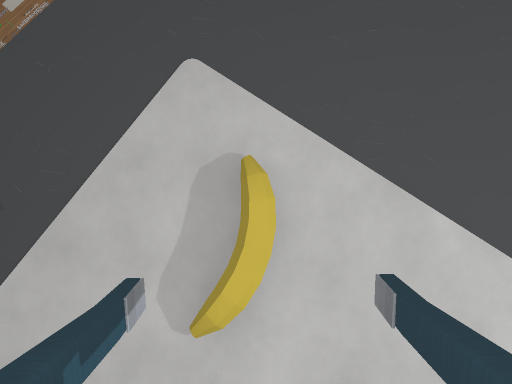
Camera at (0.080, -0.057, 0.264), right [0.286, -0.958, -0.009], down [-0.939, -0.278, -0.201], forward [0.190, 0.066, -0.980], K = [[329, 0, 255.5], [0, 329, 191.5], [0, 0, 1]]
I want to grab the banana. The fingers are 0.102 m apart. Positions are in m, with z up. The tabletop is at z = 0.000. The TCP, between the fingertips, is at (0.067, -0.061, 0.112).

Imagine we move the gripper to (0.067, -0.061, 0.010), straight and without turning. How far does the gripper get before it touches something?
All the way

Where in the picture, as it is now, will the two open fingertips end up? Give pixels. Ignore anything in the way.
(191, 279) and (327, 277)
